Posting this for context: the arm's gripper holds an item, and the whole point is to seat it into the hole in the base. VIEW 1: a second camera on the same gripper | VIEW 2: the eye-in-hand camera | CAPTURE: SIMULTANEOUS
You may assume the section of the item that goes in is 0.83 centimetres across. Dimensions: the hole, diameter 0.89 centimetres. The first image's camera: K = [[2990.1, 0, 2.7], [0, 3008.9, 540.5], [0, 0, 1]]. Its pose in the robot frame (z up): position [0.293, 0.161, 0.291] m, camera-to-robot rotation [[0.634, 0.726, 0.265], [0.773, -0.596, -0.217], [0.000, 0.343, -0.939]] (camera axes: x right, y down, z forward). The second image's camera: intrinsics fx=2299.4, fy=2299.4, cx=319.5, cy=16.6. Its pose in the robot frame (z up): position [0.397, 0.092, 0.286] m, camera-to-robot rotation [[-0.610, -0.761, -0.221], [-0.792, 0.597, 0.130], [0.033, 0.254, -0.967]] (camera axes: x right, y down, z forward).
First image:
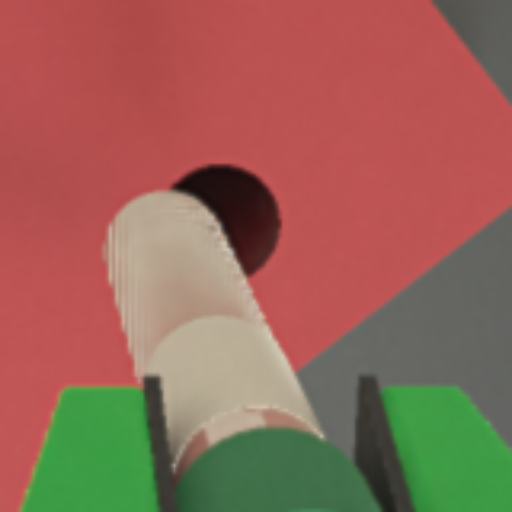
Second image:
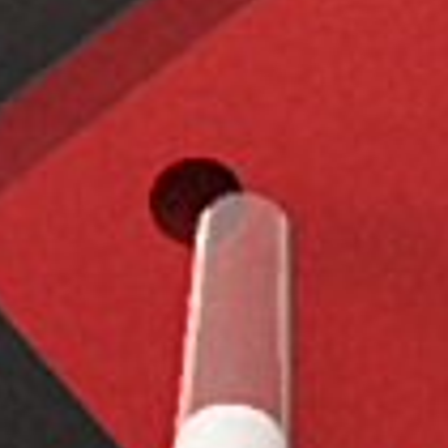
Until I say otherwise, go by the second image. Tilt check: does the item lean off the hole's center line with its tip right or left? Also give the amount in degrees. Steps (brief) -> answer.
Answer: Tip at [243, 231]
30 mm back along its center line: [234, 385]
If it were straight, that would be at [243, 363]
The difference has a component of 8.6 px left
At about 12.82 px/mm, that's 8.6 / 12.82 = 0.7 mm
Its rear end leans asin(0.7 / 30) = 1° that way, so its tip points right
=> Right, 1°
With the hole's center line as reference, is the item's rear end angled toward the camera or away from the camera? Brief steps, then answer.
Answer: If it were straight, the item would be seen about 20° from end-on
It's seen about 24° from end-on
Its rear end leans 24 - 20 = 4° away from the camera, so its tip points toward the camera
=> Away
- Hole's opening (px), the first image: [218, 225]
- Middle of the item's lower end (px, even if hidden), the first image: [163, 248]
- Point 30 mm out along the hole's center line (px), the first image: [251, 343]
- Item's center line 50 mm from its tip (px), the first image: [232, 429]
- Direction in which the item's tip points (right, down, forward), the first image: [-0.02, -0.28, 0.96]
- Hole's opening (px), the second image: [196, 202]
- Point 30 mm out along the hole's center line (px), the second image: [189, 325]
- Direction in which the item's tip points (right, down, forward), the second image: [-0.01, -0.31, 0.95]
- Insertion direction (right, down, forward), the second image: [-0.03, -0.25, 0.97]
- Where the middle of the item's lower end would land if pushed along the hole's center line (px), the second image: [243, 204]
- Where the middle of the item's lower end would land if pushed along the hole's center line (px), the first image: [157, 222]
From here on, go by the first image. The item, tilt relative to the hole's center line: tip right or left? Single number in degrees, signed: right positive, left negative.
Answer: -1
